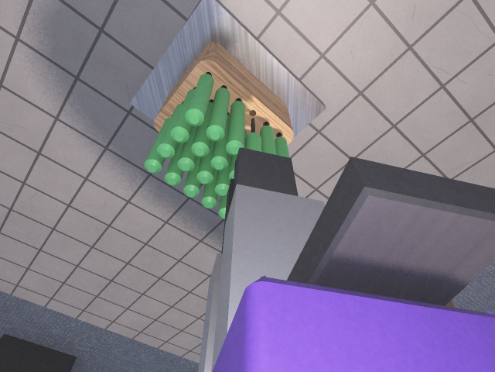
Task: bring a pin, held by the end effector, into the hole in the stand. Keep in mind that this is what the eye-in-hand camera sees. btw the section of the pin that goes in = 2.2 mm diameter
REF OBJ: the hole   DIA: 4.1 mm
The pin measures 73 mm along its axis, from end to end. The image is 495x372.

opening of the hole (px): (252, 113)
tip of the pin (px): (253, 117)
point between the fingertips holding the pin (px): (258, 175)
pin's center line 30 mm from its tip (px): (253, 143)
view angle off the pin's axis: 25 degrees
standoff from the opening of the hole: 8 mm
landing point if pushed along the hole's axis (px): (253, 112)
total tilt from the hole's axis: 0 degrees
